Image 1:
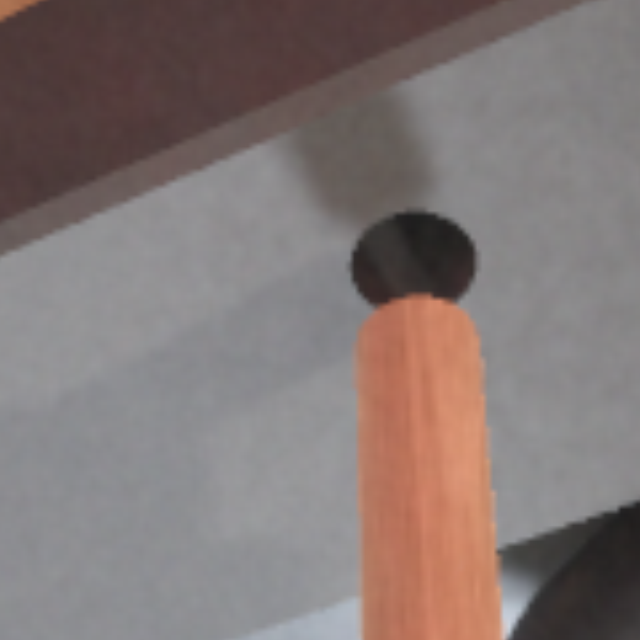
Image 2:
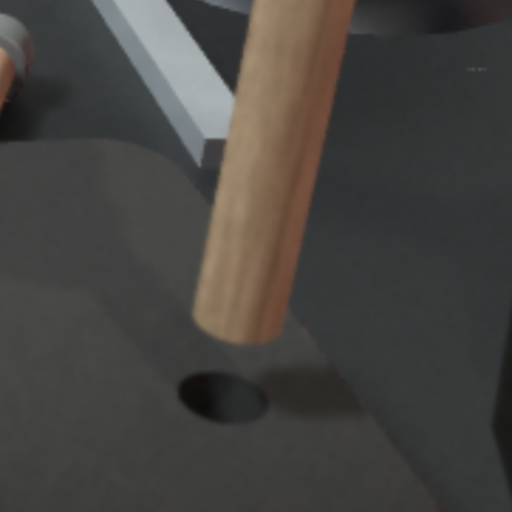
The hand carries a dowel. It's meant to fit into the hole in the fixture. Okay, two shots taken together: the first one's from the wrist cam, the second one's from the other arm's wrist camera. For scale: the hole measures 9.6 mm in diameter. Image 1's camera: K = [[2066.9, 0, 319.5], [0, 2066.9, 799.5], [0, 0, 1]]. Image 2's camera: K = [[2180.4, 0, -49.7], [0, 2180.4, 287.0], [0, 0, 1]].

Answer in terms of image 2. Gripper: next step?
It's lined up and straight, so slide it straight in.
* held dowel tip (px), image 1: [417, 347]
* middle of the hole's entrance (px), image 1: [413, 265]
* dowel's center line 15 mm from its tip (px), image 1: [424, 487]
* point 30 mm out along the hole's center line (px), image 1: [426, 540]
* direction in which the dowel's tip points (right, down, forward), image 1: [0.00, -0.77, 0.64]
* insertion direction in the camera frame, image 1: [0.00, -0.77, 0.64]
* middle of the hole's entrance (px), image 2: [223, 397]
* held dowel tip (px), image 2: [237, 319]
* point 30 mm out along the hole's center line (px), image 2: [276, 141]
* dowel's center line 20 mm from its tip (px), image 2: [273, 145]
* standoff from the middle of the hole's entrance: 9.6 mm
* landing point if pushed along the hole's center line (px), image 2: [221, 397]
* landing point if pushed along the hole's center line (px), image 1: [413, 267]
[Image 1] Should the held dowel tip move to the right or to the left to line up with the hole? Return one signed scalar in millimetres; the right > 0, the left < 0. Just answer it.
0.0
